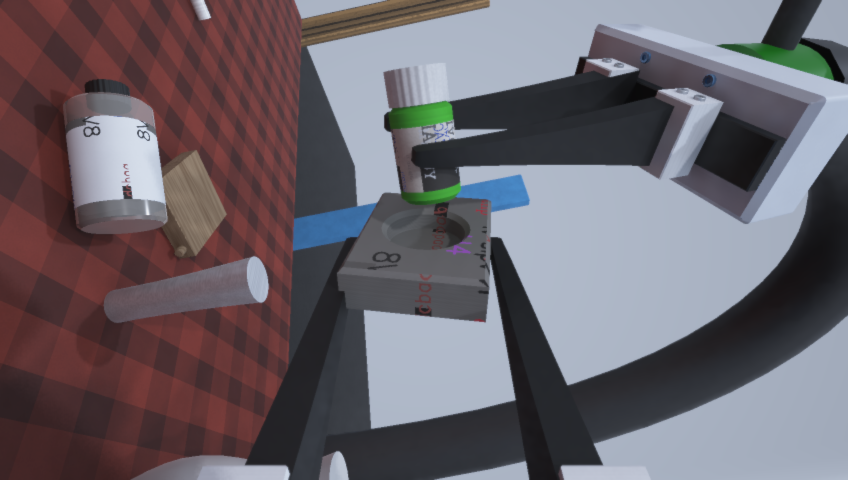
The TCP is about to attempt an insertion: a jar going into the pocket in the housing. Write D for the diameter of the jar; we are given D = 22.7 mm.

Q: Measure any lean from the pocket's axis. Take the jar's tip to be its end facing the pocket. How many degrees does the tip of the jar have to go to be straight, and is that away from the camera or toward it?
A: 9.9°, away from the camera

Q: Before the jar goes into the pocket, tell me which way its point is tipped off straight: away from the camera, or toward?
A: Toward
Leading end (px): [431, 197]
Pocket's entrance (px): [425, 227]
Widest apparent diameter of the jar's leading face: 49 px
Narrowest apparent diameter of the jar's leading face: 12 px
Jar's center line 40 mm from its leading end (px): [416, 87]
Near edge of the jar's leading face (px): [431, 204]
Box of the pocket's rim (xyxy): [386, 210, 465, 247]
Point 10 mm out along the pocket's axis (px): [426, 204]
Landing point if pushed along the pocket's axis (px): [431, 226]
